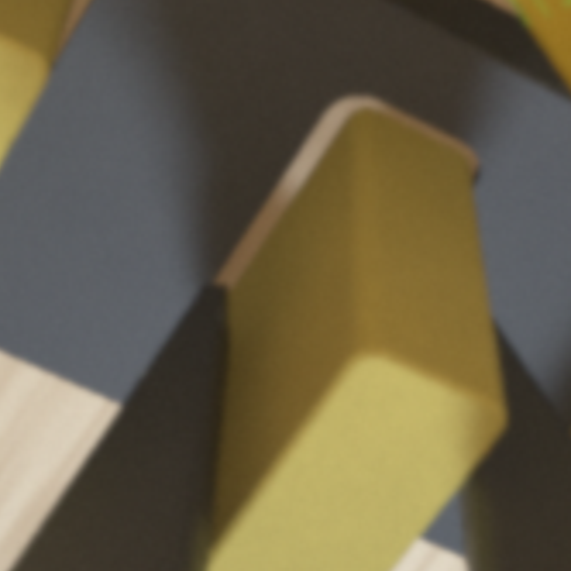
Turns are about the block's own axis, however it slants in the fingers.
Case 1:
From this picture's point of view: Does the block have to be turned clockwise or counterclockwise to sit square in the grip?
Counterclockwise
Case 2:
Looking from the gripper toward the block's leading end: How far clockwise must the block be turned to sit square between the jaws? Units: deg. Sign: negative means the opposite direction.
-30
